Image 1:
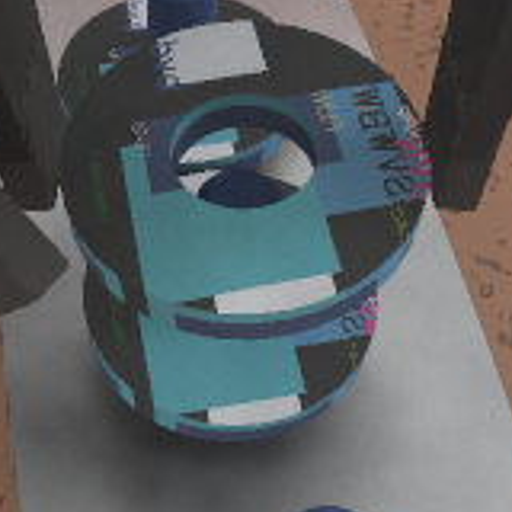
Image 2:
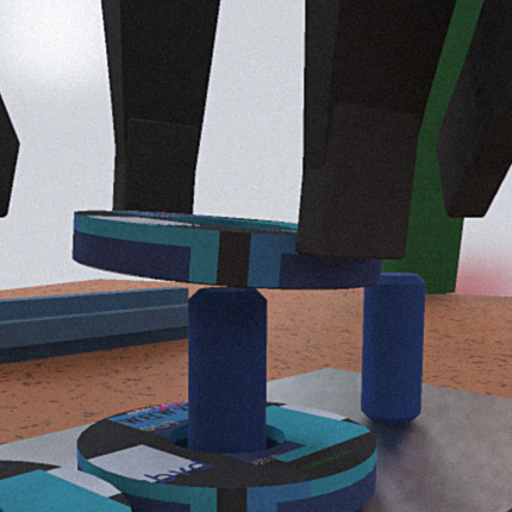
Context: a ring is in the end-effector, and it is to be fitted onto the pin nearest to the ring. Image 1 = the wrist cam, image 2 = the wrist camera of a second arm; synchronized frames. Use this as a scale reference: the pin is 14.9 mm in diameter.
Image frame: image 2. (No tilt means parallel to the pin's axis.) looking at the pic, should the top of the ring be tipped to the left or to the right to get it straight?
left
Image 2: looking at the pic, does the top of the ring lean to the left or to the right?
right
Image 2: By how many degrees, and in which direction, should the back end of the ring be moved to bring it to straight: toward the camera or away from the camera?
3°, away from the camera
